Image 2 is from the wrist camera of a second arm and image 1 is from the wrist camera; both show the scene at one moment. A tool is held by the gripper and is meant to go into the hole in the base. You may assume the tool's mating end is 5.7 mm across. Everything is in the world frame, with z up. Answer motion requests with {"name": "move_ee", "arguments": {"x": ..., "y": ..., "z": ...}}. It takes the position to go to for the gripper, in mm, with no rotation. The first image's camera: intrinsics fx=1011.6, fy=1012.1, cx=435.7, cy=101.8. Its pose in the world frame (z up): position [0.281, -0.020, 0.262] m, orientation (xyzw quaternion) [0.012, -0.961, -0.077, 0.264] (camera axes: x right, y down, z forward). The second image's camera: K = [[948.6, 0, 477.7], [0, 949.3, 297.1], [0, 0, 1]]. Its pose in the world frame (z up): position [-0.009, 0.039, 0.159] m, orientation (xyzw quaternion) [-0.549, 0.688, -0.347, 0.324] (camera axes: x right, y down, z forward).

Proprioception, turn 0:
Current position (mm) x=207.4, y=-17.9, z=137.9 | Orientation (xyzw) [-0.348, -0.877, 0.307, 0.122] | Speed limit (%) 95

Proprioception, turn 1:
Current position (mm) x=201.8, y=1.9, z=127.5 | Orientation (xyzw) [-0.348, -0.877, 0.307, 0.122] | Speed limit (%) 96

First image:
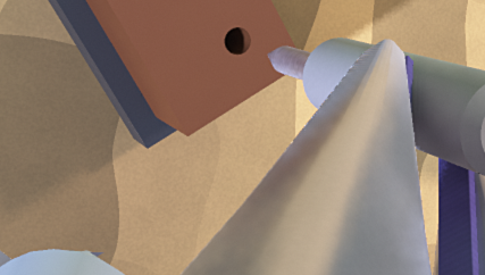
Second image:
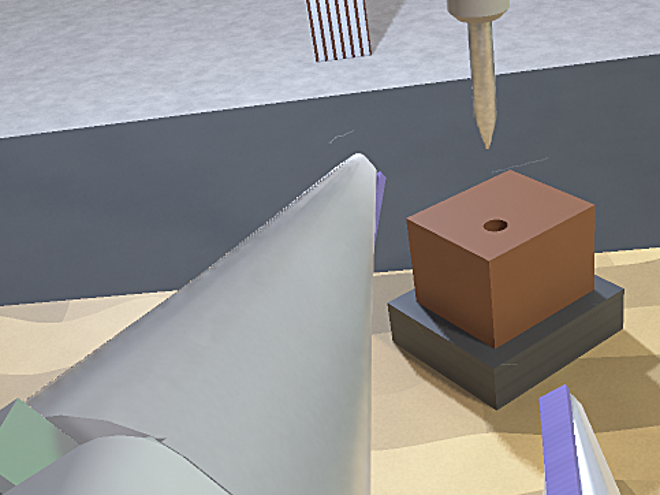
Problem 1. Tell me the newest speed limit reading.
96%

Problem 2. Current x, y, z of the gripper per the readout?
x=201.8, y=1.9, z=127.5

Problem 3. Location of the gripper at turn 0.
x=207.4, y=-17.9, z=137.9

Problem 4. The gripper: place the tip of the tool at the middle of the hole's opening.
{"name": "move_ee", "arguments": {"x": 201.2, "y": 1.2, "z": 106.1}}
